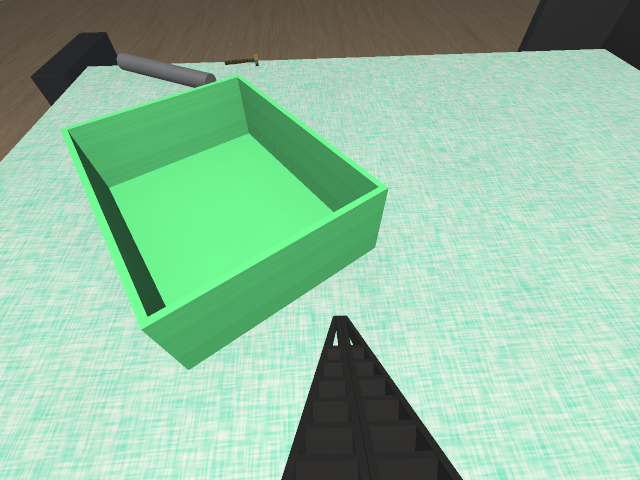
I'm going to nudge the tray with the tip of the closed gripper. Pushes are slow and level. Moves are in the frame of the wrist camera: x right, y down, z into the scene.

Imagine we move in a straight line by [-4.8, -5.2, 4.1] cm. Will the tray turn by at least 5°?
No.

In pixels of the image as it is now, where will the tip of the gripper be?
[253, 215]

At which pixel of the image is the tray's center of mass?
[222, 198]

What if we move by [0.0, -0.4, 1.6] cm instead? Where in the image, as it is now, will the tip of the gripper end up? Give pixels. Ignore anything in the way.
[337, 304]

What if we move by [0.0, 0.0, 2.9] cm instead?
[336, 307]

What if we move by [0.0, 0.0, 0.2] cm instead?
[339, 319]

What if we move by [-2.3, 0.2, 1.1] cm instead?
[291, 318]
